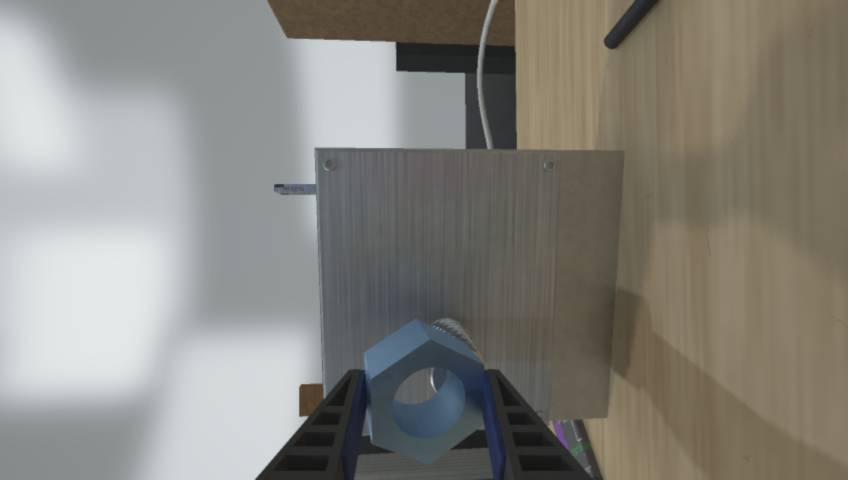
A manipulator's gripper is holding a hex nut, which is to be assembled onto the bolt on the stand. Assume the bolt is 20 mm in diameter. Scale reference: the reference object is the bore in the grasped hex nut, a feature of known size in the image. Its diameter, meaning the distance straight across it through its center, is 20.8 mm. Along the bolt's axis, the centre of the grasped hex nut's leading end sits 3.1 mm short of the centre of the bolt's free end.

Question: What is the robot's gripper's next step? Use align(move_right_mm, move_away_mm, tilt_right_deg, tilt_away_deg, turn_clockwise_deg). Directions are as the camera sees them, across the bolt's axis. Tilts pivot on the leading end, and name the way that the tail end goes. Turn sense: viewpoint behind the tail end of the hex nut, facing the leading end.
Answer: align(13.7, 6.3, -10, -3, 0)
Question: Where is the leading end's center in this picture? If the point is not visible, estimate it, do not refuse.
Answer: [415, 373]
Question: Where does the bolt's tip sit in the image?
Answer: [459, 376]
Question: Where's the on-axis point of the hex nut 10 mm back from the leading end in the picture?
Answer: [423, 390]
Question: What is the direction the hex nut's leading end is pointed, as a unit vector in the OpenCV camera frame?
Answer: [-0.25, -0.13, 0.96]
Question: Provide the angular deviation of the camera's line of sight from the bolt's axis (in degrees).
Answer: 29
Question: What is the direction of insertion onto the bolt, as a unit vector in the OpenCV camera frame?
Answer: [-0.08, -0.12, 0.99]
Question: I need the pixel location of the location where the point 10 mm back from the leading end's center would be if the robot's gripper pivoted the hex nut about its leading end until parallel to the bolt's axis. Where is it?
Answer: [417, 390]
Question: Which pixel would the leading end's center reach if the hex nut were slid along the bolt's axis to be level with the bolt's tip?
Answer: [414, 369]
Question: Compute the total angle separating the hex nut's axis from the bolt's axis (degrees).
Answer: 10
